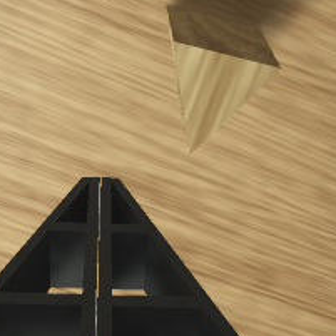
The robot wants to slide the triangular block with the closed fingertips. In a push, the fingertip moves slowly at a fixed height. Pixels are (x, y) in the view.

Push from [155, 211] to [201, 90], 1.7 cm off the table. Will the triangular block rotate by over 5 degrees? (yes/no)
no
